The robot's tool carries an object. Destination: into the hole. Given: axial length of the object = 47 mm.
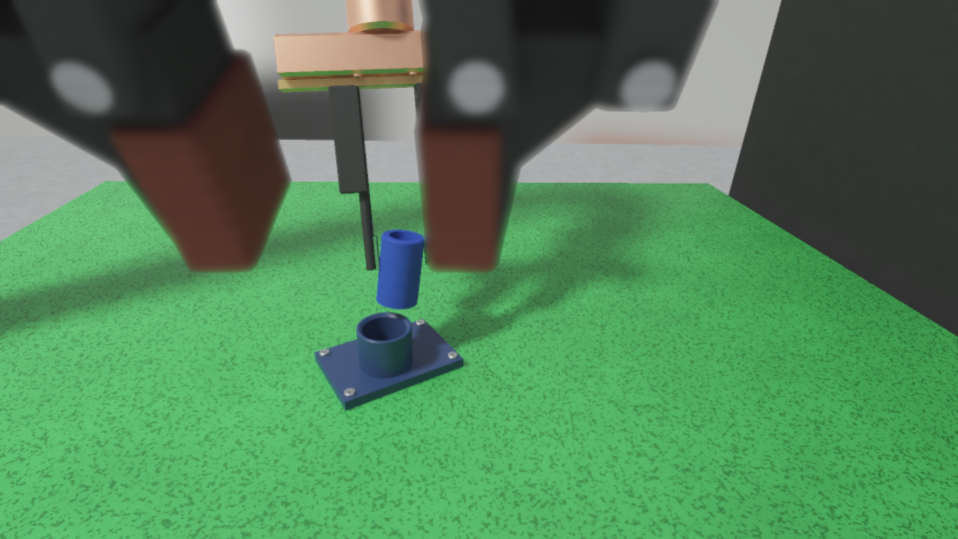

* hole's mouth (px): [384, 326]
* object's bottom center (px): [397, 300]
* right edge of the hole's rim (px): [406, 324]
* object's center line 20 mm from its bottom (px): [399, 273]
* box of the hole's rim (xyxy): [361, 314, 406, 338]
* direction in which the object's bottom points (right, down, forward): [-0.15, 0.93, 0.34]
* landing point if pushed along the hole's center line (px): [397, 311]
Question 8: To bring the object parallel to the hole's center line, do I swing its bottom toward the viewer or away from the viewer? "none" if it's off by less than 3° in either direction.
away
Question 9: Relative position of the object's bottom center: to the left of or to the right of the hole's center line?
right
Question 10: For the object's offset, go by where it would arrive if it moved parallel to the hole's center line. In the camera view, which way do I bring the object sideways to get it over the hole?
To the left
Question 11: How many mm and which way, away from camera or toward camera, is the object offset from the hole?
18 mm away from the camera.
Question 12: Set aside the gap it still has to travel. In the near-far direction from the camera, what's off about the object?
It's too far from the camera.
